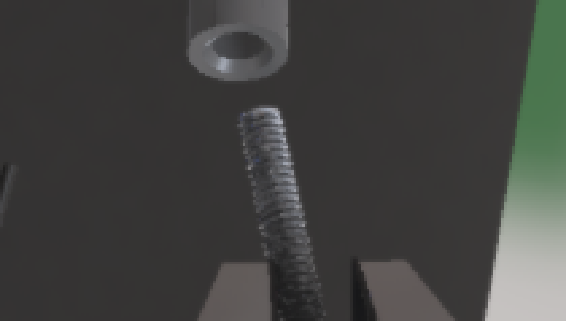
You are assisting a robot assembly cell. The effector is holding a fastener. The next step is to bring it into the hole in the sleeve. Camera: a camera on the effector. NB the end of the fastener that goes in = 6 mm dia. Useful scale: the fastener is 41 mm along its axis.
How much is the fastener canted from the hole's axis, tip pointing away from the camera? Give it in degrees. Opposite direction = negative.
-5
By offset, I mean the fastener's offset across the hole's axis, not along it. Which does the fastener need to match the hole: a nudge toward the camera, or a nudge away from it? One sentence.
It needs a nudge toward the camera.
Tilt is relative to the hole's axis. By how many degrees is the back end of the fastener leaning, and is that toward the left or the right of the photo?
10°, toward the right.
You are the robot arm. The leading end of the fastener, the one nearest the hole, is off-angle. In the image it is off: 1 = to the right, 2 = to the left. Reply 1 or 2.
2
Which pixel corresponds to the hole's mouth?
[238, 53]
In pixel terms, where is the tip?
[258, 116]
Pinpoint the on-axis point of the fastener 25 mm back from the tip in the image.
[297, 295]
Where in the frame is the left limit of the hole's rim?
[212, 53]
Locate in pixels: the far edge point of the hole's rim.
[238, 67]
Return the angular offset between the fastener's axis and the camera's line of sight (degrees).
65 degrees
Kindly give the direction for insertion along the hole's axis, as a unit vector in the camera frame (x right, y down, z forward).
[-0.01, -0.85, 0.52]
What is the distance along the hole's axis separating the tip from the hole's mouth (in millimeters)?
1.9 mm
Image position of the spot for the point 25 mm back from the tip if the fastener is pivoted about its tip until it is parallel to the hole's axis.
[262, 292]
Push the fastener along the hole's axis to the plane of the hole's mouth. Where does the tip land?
[258, 104]
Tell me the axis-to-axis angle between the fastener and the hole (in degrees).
11 degrees
